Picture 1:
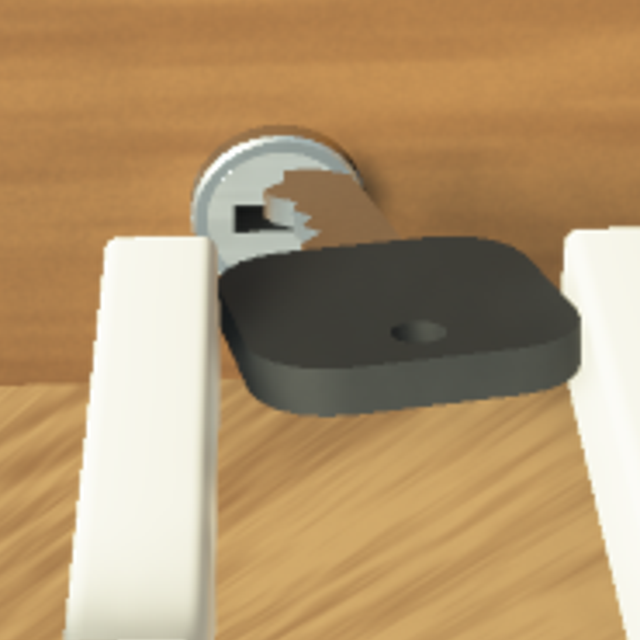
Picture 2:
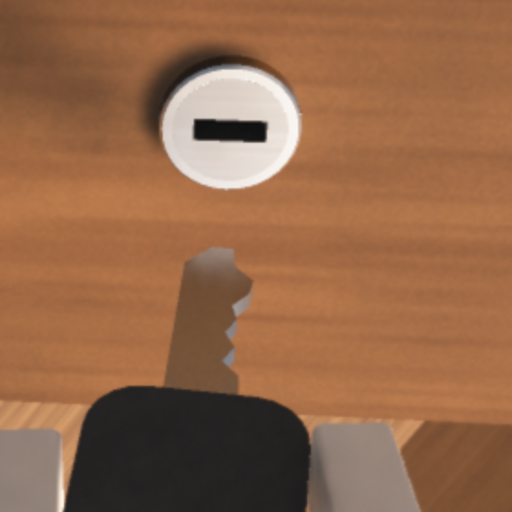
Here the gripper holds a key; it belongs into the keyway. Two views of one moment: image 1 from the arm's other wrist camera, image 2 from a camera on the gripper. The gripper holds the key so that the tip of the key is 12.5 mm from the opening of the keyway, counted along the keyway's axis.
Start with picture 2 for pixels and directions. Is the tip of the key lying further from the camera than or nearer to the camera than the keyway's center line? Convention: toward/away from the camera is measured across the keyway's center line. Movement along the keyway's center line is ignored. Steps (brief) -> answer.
Picture 2: tip at (222, 255), keyway at (230, 130)
Picture 1: tip at (298, 182), keyway at (279, 217)
Let g be the gap along the axis, d the offset away from picture 2's camera, and s the offset to the right in picture 2
s ≈ -1.7 mm
In picture 2 it looks 15.1 mm out along the axis: 0.48 g + 0.88 d + 0.01 s = 15.1
In picture 1 it looks -2.9 mm out along the axis: 0.48 g - 0.87 d - 0.05 s = -2.9
Solving: g = 12.5 mm, d = 10.3 mm
=> further

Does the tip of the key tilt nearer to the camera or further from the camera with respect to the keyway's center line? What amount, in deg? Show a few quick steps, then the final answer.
If it were straight, the key would be seen about 34° from end-on
It's seen about 44° from end-on
Its rear end leans 44 - 34 = 10° further from the camera, so its tip points nearer to the camera
=> 10 deg nearer

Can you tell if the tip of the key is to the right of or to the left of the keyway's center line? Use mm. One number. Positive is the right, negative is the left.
-1.7

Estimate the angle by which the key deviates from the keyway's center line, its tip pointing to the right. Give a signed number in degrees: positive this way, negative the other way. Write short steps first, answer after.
Tip at (222, 255)
30 mm back along its center line: (194, 449)
If it were straight, that would be at (228, 415)
The difference has a component of 36.8 px to the left
At about 9.5 px/mm, that's 36.8 / 9.5 = 3.9 mm
Its rear end leans asin(3.9 / 30) = 7° that way, so its tip points to the right
=> 7
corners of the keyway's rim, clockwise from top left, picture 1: (233, 205), (325, 203), (325, 230), (233, 232)
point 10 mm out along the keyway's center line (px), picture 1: (288, 268)
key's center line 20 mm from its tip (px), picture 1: (346, 251)
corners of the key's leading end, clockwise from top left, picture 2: (212, 247), (233, 249), (232, 263), (211, 261)
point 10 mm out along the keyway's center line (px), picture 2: (232, 170)
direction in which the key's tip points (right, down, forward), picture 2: [0.16, -0.69, 0.70]
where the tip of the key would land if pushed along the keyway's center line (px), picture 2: (220, 201)
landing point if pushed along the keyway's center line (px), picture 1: (286, 123)
